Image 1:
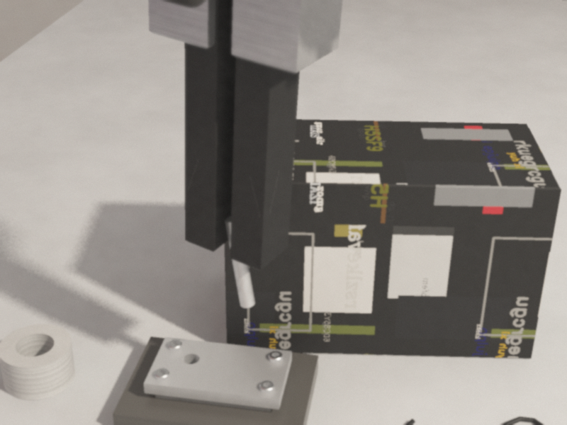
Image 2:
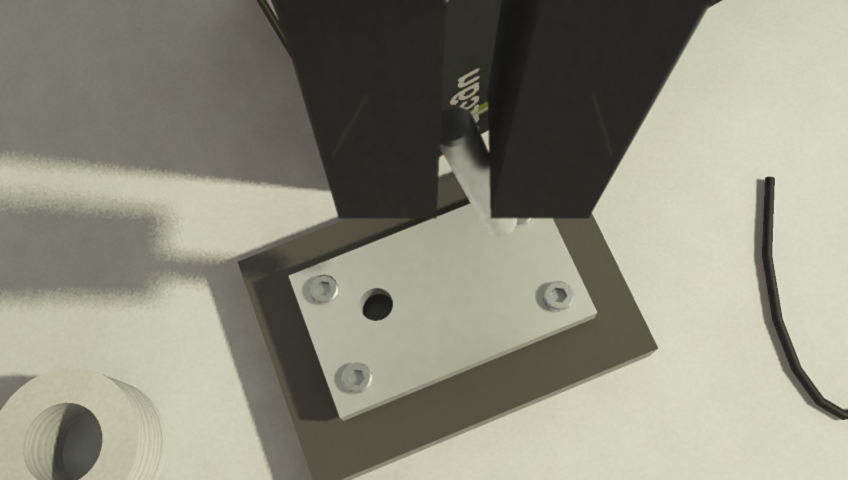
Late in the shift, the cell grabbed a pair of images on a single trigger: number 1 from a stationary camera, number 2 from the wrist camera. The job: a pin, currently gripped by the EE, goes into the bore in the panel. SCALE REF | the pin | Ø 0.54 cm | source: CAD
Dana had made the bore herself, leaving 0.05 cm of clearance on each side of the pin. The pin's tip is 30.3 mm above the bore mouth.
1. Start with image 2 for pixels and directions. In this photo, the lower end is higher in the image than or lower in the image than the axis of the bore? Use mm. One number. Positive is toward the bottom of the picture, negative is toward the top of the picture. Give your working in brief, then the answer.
Lower end at x=500, y=221, bore at x=376, y=304
Gap along the axis ≈ 30.3 mm
Pushed straight in, it lands at x=496, y=272
Its miss has a component of 30.2 px toward the top of the picture
Scale that way ≈ 5.11 px/mm
Offset = 30.2 / 5.11 = 5.9 mm
Answer: -5.9
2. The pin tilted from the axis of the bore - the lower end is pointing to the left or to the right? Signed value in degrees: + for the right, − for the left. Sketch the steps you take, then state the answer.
Lower end at x=500, y=221
30 mm back along its center line: x=460, y=141
If it were straight, that would be at x=507, y=143
The difference has a component of 46.6 px to the left
At about 8.03 px/mm, that's 46.6 / 8.03 = 5.8 mm
Its top leans asin(5.8 / 30) = 11° that way, so its lower end points to the right
Answer: 11
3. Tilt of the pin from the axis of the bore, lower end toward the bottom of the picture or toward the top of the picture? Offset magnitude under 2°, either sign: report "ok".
ok
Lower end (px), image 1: x=247, y=305
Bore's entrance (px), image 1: x=191, y=358
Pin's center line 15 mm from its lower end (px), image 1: x=241, y=268
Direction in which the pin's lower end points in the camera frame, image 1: [0.14, 0.92, 0.37]
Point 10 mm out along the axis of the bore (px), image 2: x=370, y=291
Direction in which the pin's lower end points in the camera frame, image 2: [0.25, 0.31, 0.92]
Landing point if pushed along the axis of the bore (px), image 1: x=248, y=370
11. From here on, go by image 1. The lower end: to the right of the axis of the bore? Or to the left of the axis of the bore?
Right
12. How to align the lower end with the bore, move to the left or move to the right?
Left
